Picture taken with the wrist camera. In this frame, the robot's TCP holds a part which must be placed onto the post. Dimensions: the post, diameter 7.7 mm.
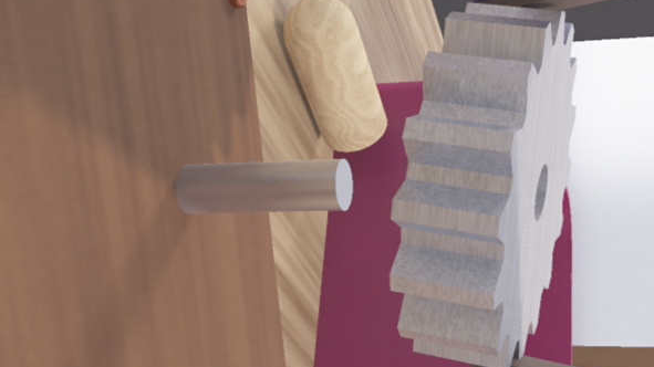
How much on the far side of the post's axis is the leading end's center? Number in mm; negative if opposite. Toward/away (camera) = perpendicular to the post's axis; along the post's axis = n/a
-2.1
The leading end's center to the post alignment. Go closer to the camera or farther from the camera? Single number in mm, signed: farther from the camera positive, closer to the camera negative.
2.1
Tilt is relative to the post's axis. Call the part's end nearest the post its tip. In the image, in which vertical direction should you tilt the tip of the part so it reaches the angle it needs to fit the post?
Down
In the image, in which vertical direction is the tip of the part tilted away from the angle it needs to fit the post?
Up
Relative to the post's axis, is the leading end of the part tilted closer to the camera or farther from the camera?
Farther
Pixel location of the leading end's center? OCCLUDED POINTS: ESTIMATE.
[451, 179]
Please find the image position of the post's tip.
[344, 184]
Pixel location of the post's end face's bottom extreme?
[345, 210]
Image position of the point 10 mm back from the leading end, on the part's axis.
[519, 189]
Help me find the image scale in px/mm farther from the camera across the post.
2.2
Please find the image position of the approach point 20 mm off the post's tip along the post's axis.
[475, 180]
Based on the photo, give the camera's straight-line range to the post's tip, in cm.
13.9 cm
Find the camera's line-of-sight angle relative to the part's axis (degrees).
74.7°
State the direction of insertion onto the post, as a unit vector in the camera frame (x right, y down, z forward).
[-0.97, 0.03, 0.24]
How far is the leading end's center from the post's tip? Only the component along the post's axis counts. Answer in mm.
16.9 mm
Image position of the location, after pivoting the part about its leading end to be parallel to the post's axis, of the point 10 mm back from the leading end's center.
[521, 177]
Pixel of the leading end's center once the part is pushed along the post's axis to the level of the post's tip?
[339, 182]
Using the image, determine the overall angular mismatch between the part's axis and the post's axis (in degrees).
10.5°
